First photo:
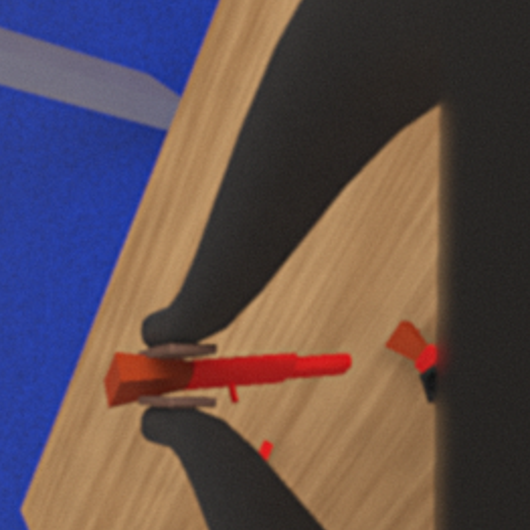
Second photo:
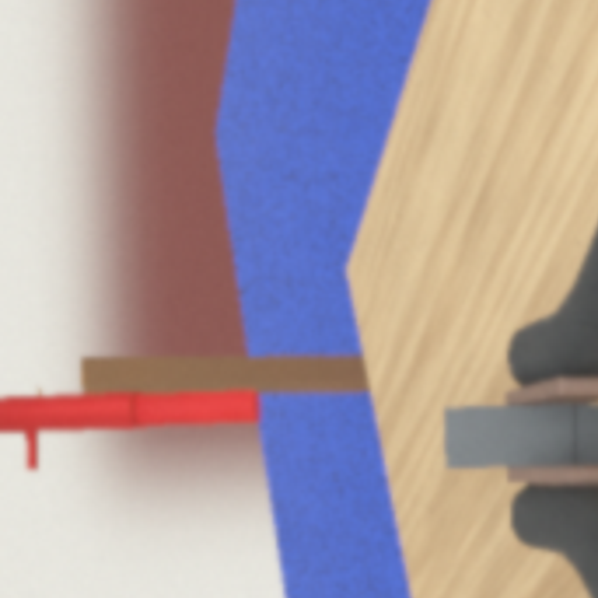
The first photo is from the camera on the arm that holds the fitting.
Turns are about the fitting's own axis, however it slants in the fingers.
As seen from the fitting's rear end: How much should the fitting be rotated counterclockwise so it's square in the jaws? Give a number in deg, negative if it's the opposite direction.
-25.4
